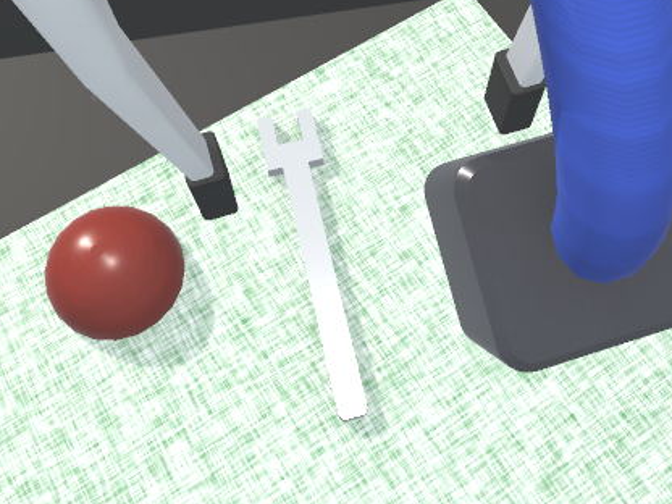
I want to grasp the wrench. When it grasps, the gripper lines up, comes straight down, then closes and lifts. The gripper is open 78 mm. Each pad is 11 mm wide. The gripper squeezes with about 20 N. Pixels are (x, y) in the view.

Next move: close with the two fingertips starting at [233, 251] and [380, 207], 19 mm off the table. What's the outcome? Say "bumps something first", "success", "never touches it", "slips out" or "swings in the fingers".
never touches it
